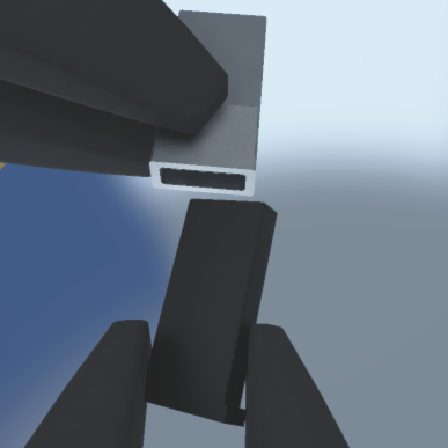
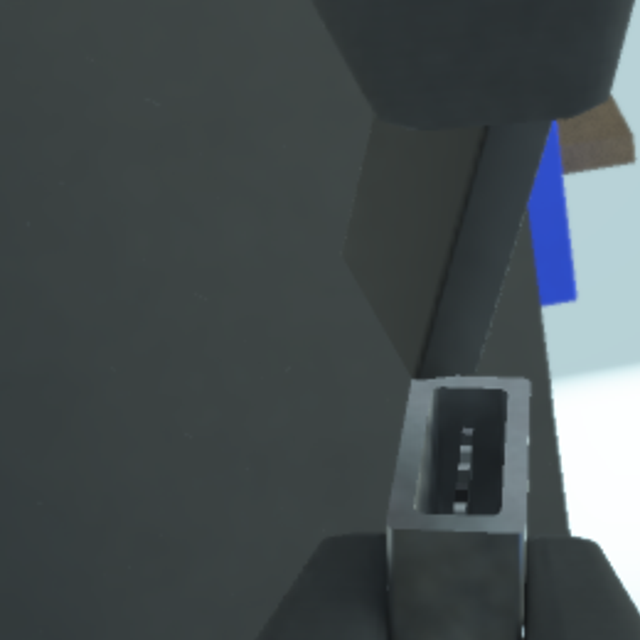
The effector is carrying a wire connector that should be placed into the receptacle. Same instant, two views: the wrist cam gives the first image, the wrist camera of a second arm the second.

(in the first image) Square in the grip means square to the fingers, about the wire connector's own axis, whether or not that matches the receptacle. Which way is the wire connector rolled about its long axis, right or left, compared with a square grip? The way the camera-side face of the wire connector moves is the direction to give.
Left
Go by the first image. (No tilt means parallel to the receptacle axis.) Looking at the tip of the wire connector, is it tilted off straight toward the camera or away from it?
Toward
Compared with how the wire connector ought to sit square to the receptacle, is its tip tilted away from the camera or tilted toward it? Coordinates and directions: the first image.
Toward it
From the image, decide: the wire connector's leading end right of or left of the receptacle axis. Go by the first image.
Right
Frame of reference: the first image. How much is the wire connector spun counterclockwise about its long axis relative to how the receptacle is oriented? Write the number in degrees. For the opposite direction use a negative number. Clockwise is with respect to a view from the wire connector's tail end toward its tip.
+29
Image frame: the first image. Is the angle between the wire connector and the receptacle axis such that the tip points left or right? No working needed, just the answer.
Right
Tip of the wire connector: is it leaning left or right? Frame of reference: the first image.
Right.
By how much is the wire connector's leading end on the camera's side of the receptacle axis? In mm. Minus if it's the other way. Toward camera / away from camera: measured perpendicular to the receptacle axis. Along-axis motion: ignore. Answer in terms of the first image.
+4.4
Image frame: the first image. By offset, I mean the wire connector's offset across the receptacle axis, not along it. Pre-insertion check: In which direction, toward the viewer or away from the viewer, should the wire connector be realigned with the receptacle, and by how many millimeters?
Away from the viewer, 4.4 mm
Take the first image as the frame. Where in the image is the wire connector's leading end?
(233, 204)
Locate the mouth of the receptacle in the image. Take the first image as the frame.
(202, 179)
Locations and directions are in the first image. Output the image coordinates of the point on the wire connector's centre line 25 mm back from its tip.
(192, 387)
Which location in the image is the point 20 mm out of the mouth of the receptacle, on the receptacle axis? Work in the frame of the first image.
(186, 303)
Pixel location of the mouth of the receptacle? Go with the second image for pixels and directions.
(464, 446)
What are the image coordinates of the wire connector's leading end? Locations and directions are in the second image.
(405, 313)
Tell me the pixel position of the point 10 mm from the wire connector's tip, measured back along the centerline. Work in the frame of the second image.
(439, 184)
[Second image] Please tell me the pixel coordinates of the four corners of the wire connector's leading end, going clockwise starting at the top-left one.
(338, 255), (399, 250), (478, 376), (412, 385)
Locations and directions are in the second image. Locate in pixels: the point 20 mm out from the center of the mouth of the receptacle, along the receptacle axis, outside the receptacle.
(466, 147)
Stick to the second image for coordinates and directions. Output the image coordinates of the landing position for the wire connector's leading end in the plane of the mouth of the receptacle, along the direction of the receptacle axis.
(406, 398)
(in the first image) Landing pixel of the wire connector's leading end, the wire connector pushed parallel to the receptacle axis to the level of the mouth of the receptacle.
(236, 168)
